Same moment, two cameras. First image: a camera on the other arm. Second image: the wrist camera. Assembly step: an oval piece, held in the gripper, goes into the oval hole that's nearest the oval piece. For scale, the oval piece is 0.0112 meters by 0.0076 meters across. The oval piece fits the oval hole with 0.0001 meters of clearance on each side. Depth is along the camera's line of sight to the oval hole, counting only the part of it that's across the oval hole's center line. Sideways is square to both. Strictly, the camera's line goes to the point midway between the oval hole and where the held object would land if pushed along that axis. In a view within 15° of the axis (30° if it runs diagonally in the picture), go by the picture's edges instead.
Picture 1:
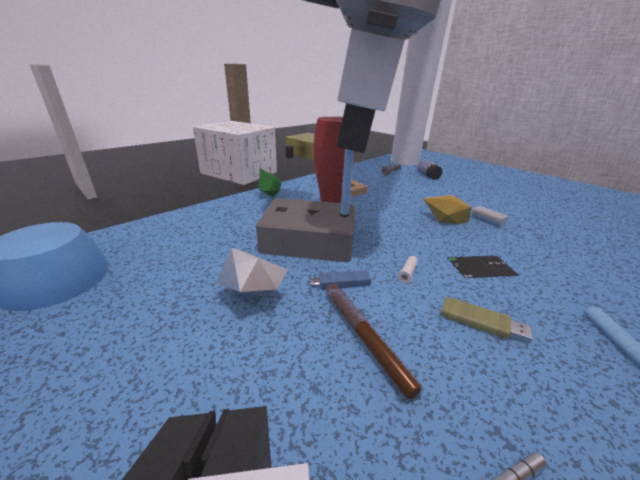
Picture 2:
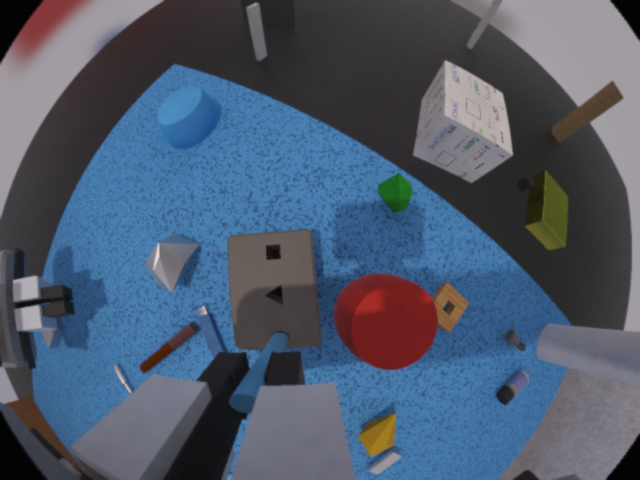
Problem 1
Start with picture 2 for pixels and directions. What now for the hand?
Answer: It's lined up and straight, so slide it straight in.
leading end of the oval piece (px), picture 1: [344, 212]
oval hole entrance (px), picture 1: [344, 214]
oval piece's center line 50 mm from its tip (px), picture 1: [349, 157]
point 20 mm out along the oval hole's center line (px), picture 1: [346, 194]
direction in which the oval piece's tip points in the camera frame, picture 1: [-0.03, 0.87, 0.49]
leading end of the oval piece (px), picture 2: [280, 337]
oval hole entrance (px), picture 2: [280, 336]
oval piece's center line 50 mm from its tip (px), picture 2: [266, 363]
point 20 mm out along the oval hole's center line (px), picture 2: [276, 344]
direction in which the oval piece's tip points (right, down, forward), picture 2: [-0.07, 0.18, 0.98]
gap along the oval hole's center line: 0.2 cm
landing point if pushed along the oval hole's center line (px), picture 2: [280, 336]
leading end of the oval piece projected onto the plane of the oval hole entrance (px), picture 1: [344, 214]
